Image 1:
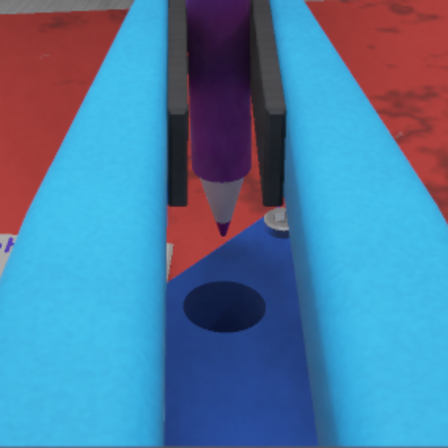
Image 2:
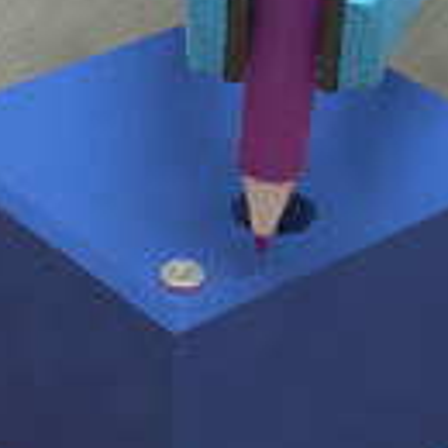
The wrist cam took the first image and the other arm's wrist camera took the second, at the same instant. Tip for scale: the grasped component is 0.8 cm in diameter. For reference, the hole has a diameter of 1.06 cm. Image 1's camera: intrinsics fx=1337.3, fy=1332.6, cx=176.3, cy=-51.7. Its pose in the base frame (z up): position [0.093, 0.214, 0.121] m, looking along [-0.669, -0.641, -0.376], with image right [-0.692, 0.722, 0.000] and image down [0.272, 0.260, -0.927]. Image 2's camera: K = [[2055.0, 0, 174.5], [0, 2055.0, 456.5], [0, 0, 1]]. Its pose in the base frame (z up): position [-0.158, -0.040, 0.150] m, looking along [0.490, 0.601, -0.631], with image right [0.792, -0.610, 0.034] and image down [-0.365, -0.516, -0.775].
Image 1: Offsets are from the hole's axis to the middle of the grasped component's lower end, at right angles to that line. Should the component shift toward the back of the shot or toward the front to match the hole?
Toward the front
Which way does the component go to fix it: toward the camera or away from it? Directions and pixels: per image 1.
Toward the camera, 13 mm.
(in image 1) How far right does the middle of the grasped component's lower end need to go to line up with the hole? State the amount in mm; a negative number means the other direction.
0
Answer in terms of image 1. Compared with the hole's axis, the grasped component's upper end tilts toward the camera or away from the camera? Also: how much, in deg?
Toward, 3°
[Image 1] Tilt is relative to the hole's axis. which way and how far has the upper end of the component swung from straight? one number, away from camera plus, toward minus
-3°
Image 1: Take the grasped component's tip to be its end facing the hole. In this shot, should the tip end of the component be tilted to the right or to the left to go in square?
It should be tilted to the left.
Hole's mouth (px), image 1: [224, 306]
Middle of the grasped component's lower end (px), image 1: [223, 234]
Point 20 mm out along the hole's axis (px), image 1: [226, 171]
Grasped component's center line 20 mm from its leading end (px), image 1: [220, 109]
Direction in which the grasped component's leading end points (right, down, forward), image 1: [0.03, 0.90, 0.43]
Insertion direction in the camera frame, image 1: [0.00, 0.93, 0.38]
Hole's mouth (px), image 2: [273, 211]
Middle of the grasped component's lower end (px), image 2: [260, 251]
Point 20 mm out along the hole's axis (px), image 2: [284, 66]
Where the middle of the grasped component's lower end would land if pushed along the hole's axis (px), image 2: [259, 267]
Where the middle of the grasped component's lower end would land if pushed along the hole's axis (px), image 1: [223, 248]
